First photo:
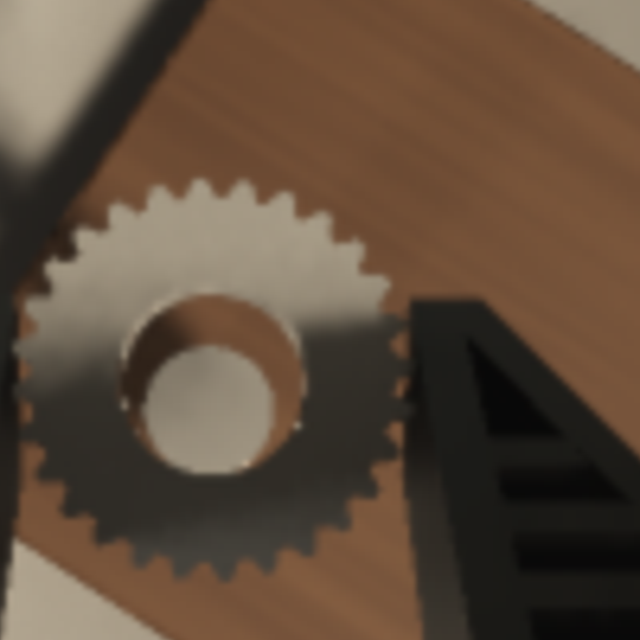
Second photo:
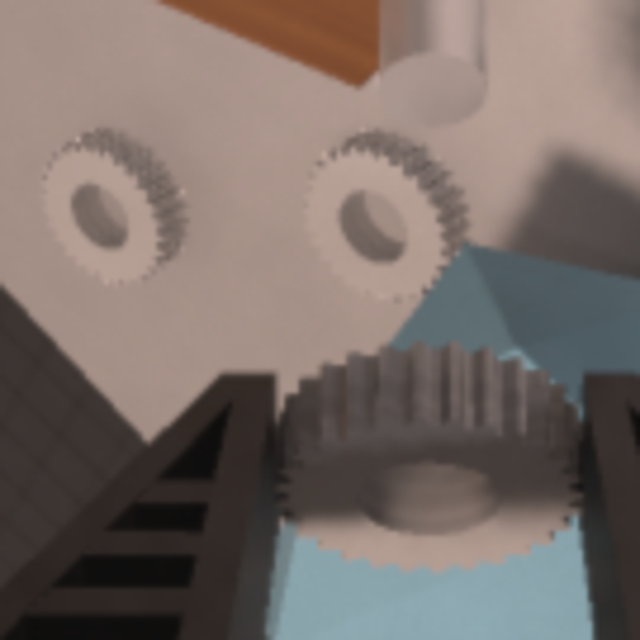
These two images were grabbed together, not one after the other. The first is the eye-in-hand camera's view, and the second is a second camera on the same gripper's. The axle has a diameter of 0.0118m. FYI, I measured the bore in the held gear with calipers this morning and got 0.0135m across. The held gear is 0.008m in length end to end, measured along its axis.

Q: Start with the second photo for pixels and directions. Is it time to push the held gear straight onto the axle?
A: Yes. It's lined up and straight, so guide it straight on.
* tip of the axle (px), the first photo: (209, 410)
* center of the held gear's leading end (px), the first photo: (212, 384)
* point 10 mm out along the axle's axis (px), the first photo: (209, 406)
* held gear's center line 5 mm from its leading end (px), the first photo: (212, 381)
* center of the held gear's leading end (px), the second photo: (429, 426)
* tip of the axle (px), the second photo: (432, 90)
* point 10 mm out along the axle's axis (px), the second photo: (432, 162)
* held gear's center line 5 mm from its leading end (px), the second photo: (429, 471)
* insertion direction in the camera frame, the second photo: [0.01, -0.82, 0.57]
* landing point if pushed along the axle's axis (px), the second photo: (429, 92)
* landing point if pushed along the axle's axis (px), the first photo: (212, 407)
